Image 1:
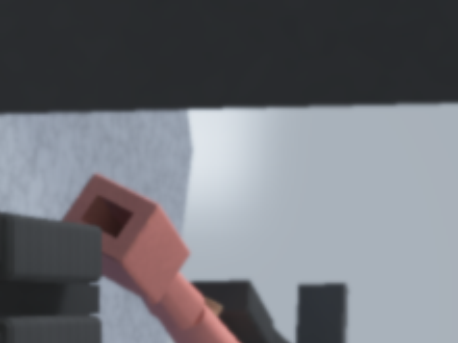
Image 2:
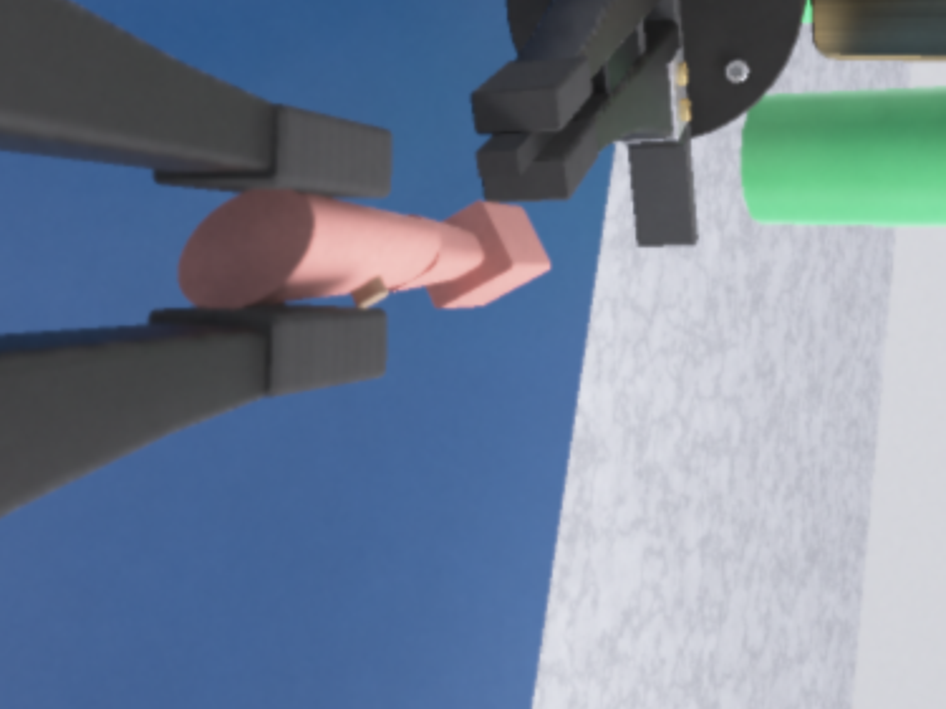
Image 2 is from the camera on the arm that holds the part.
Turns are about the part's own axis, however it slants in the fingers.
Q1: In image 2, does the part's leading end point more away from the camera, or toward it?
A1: away

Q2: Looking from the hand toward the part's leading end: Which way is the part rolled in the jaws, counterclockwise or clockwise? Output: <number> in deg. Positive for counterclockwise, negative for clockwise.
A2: +29

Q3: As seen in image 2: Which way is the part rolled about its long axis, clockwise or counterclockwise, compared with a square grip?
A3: counterclockwise

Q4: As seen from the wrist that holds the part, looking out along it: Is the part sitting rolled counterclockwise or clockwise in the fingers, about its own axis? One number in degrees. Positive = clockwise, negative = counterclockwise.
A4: -29
